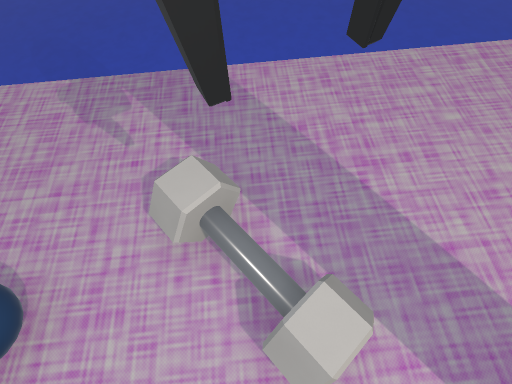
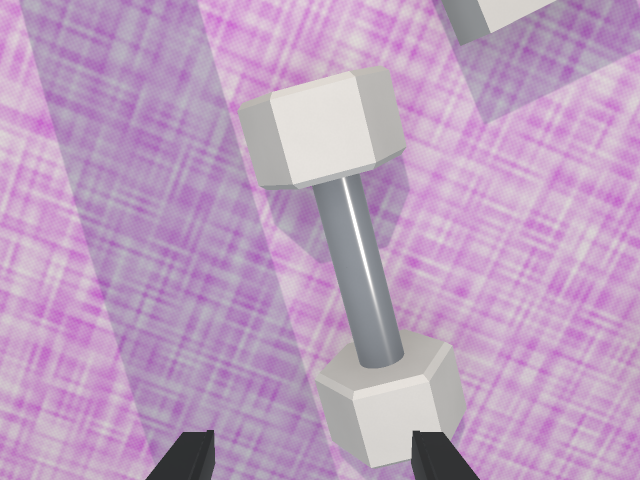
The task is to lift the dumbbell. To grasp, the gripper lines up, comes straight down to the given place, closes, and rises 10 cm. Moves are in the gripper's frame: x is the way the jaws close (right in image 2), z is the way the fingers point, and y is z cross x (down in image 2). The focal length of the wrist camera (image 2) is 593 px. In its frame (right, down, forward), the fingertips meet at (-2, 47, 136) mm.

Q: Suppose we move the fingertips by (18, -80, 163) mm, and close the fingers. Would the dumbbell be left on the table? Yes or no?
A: Yes

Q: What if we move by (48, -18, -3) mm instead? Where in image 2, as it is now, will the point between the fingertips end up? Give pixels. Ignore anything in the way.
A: (534, 380)

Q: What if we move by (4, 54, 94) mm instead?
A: (322, 437)
